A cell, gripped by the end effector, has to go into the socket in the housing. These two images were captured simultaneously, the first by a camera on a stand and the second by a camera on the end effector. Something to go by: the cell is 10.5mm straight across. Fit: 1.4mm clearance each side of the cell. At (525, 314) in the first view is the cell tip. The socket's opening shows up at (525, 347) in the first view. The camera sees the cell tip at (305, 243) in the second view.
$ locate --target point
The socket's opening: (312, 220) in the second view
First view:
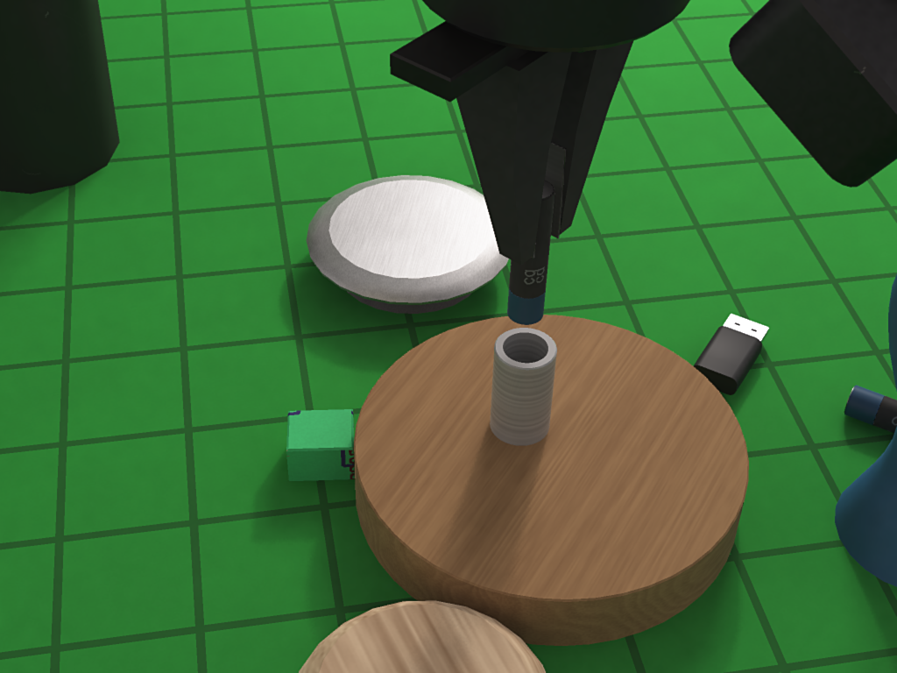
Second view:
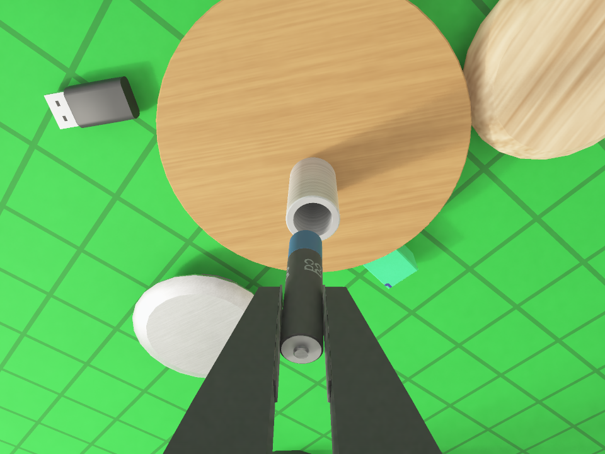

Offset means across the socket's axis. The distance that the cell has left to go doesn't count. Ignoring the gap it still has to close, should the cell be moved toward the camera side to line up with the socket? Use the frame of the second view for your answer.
Yes

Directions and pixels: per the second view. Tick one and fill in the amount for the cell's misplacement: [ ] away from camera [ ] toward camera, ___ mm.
Away from camera, 2.7 mm

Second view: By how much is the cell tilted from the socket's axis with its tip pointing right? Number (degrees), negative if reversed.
1
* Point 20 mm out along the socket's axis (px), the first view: (529, 294)
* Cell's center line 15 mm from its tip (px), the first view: (528, 273)
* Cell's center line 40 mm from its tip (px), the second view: (301, 337)
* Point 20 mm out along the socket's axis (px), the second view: (313, 255)
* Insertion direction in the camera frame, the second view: [0.02, -0.53, 0.84]
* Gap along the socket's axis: 9.9 mm
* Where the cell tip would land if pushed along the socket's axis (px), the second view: (306, 226)
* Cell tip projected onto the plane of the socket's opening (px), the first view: (523, 339)

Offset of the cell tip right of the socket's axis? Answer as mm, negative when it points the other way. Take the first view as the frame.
-0.9

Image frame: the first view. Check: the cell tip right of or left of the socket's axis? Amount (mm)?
Left, 0.9 mm
